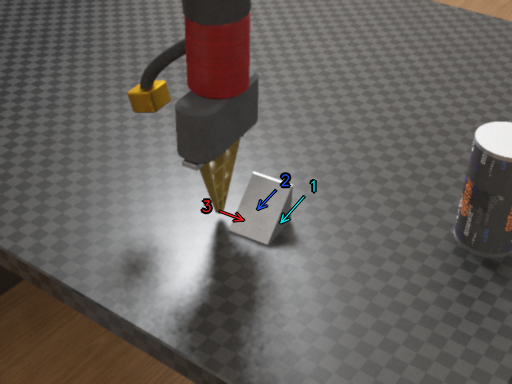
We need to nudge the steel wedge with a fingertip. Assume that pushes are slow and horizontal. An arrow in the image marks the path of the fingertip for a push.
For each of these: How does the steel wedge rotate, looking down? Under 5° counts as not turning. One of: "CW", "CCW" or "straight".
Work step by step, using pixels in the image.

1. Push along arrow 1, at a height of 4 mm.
Center of mass: [263, 210]
Path: [303, 196] to [281, 222]
Looking along the push, its line passes 19 mm left of the center of mass.
Pushing on the left turns it clockwise.
Answer: CW
